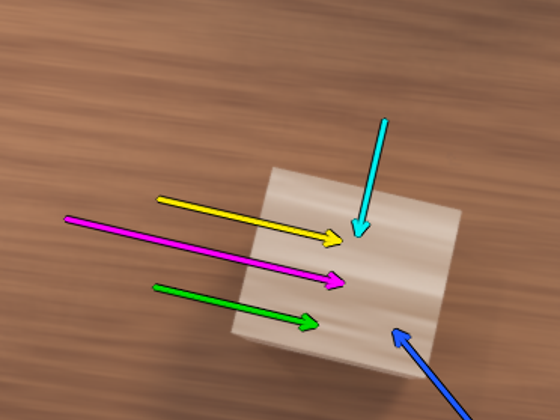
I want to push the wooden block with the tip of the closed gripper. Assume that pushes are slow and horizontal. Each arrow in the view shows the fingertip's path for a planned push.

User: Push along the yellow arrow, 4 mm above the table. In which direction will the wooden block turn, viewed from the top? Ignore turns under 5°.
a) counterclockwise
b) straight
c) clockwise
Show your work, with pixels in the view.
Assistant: The push goes from [159, 199] to [338, 240].
In the view, it goes mostly right.
The center of mass is at [346, 280]. Projected to the push's height, it's at [345, 287].
The push's line passes above the center of mass.
Pushing right, above the center of mass, turns it clockwise.
Answer: c
